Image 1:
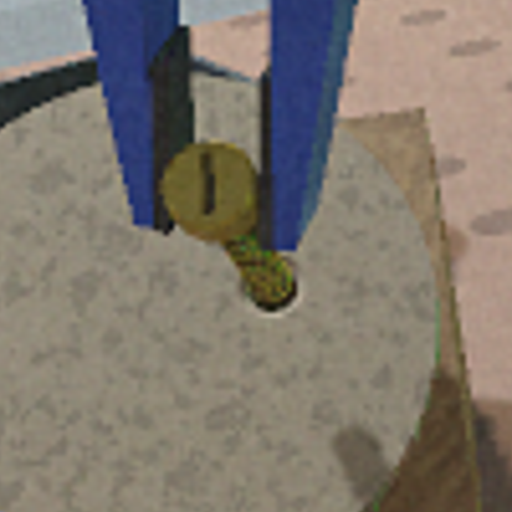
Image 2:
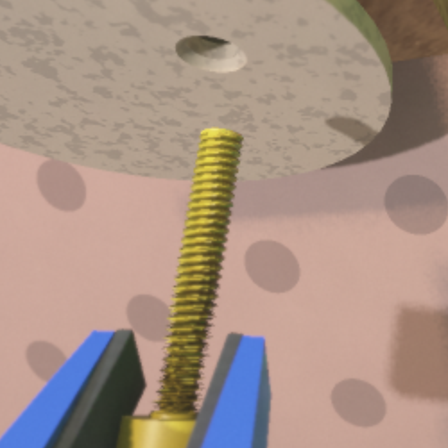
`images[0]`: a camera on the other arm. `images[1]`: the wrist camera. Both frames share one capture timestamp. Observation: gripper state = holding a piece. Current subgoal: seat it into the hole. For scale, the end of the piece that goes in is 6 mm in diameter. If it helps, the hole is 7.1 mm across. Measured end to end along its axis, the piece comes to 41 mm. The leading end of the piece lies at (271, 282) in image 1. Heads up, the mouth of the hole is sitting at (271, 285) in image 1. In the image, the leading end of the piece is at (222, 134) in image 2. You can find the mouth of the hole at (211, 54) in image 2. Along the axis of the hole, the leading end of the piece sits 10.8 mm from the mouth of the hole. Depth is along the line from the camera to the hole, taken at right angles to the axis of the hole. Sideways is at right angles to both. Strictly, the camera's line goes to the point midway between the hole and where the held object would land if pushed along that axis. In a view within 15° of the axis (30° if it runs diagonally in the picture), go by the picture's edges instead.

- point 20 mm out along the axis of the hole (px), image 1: (247, 229)
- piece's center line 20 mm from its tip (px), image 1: (242, 237)
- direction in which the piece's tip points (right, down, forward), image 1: [0.18, 0.50, 0.84]
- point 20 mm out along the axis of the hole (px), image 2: (181, 187)
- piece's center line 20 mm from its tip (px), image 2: (197, 283)
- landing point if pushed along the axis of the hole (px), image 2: (235, 67)
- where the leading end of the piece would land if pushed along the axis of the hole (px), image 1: (284, 311)

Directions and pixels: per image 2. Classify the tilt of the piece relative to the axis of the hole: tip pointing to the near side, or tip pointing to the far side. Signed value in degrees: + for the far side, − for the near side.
-5

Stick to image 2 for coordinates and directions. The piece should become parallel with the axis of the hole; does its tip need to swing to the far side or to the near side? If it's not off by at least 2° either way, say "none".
far side

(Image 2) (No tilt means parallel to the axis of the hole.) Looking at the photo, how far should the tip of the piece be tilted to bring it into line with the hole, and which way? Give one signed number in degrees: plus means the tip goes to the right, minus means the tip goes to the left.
2°

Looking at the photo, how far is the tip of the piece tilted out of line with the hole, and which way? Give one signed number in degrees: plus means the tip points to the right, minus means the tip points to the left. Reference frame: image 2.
-2°

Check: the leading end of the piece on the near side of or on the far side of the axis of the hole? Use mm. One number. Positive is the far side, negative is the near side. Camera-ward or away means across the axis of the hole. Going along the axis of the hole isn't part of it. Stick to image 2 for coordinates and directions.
2

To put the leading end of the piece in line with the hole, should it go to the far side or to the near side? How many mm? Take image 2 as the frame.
near side, 2 mm

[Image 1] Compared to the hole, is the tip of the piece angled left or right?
Right.

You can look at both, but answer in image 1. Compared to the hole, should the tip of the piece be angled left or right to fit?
Left.

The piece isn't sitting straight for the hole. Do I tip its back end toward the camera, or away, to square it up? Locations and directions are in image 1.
Away

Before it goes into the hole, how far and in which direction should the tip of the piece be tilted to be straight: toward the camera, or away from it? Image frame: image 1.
5° toward the camera
